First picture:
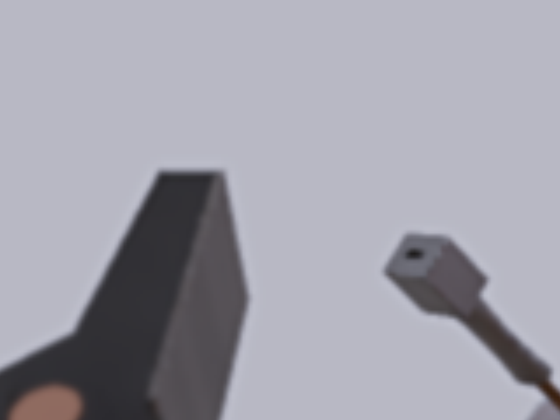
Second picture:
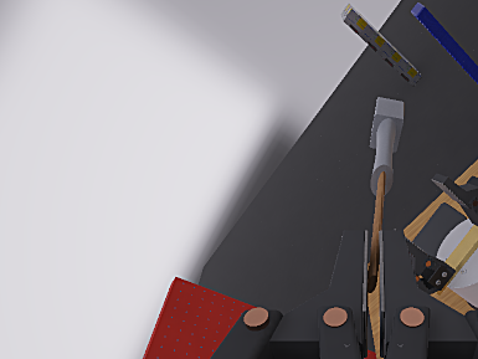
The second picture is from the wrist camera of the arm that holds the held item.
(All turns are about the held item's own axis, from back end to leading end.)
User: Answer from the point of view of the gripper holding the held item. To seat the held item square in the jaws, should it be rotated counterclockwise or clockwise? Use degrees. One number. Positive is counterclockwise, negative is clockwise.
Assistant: 9.2
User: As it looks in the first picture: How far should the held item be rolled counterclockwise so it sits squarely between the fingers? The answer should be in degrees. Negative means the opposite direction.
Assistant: -9.2
